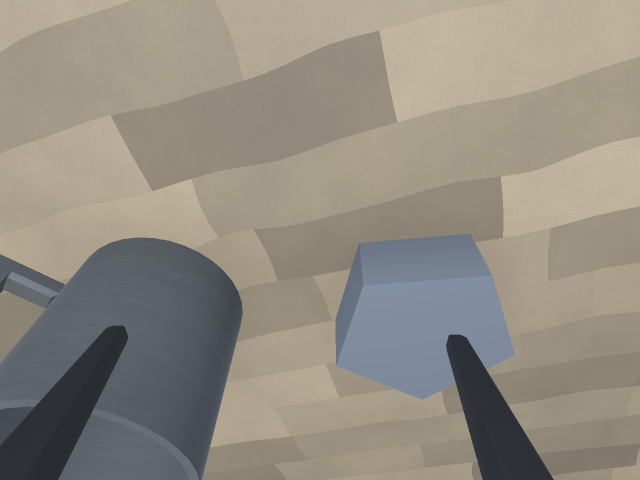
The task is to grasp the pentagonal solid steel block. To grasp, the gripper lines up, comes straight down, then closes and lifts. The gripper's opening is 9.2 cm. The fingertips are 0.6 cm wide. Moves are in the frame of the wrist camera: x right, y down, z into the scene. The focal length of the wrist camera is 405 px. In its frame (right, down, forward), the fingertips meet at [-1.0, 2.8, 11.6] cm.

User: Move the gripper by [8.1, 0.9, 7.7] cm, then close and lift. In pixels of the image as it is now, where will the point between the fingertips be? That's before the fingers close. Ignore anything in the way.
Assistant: [468, 316]

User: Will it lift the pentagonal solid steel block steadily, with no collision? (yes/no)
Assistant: no

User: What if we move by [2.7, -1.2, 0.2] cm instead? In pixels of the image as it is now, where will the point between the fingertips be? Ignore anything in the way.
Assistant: [379, 294]
